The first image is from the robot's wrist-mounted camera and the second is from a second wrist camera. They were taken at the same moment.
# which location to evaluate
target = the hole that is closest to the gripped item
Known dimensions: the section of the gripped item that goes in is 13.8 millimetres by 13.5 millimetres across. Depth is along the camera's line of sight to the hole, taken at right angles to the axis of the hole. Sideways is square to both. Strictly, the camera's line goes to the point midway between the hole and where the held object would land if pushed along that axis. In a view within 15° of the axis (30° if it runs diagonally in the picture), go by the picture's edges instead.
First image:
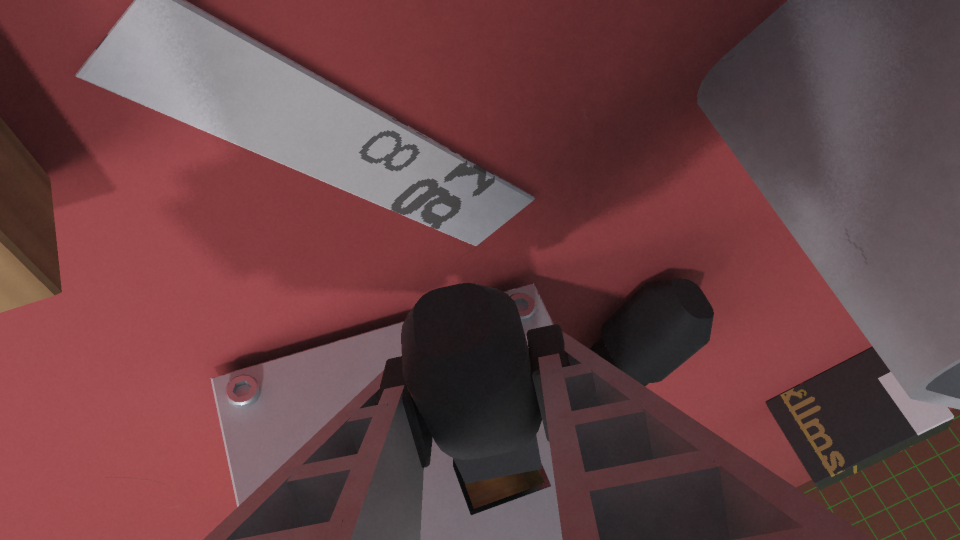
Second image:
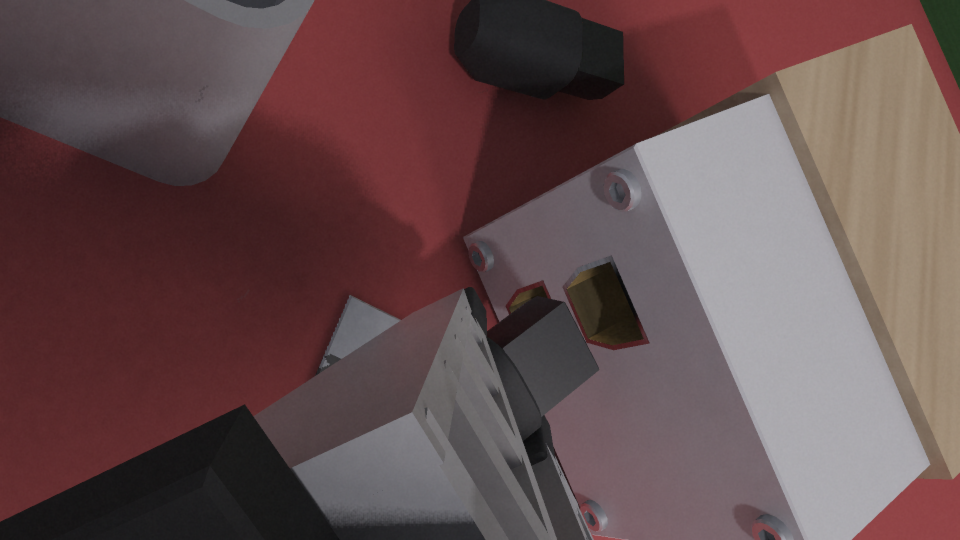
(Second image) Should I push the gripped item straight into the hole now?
No. Swing the gripped item's rear end 10 degrees up in the image and 12 degrees toward the camera, pivoting on its leading end. Roll it 14 degrees counterclockwise, as seen from its rear end. Then push it straight in.
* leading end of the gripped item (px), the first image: (498, 441)
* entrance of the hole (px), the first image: (495, 460)
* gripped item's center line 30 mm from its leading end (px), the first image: (463, 347)
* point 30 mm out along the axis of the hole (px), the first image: (509, 393)
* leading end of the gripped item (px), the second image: (560, 329)
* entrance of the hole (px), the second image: (601, 307)
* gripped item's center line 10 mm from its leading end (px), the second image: (515, 363)
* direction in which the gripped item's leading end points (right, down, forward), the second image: [0.77, -0.54, 0.33]
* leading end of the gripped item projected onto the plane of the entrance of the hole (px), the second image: (601, 307)
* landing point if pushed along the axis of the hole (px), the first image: (495, 460)
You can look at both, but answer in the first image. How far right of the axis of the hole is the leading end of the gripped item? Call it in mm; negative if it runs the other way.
-0.1
